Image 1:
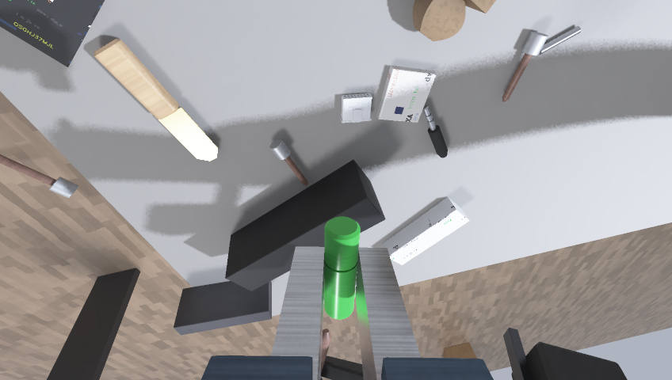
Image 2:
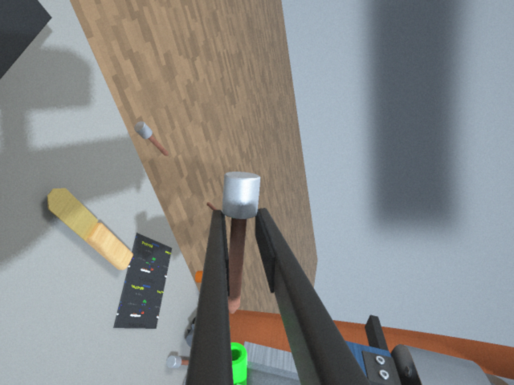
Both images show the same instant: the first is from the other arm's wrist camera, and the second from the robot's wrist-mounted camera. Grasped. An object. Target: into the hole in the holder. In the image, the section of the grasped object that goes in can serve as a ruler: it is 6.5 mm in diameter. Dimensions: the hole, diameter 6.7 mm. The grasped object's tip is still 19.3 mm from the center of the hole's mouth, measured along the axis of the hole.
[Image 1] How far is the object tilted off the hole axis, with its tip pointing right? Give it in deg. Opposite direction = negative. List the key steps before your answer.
Tip at (326, 330)
10 mm back along its center line: (322, 343)
If it were straight, that would be at (326, 343)
The difference has a component of 3.5 px left
At about 2.06 px/mm, that's 3.5 / 2.06 = 1.7 mm
Its rear end leans asin(1.7 / 10) = 10° that way, so its tip points right
Answer: 10

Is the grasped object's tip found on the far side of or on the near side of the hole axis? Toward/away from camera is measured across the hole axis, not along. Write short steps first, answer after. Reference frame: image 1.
Image 1: tip at (326, 330), hole at (338, 306)
Image 2: tip at (231, 312), hole at (232, 353)
Let g be the gap along the axis, d the offset away from image 1's camera, and s the offset to the right in image 1
s ≈ -5.2 mm
In image 1 it looks 10.7 mm out along the axis: 0.6 g - 0.8 d - 0.03 s = 10.7
In image 2 it looks 16.4 mm out along the axis: 0.64 g + 0.14 d - 0.75 s = 16.4
Solving: g = 19.3 mm, d = 1.3 mm
Answer: Far side
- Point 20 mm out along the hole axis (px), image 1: (337, 334)
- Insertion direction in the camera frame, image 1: [0.02, -0.85, -0.52]
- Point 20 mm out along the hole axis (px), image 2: (232, 320)
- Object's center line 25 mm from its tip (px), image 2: (235, 261)
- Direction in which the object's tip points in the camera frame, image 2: [-0.09, 0.97, 0.25]
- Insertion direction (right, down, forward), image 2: [-0.02, 0.91, 0.40]
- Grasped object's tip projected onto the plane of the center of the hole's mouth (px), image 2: (232, 343)
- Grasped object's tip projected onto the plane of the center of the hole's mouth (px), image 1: (326, 304)

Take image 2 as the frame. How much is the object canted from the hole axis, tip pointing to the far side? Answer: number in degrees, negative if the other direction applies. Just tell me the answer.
-9

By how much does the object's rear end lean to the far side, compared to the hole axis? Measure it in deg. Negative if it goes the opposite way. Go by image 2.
9
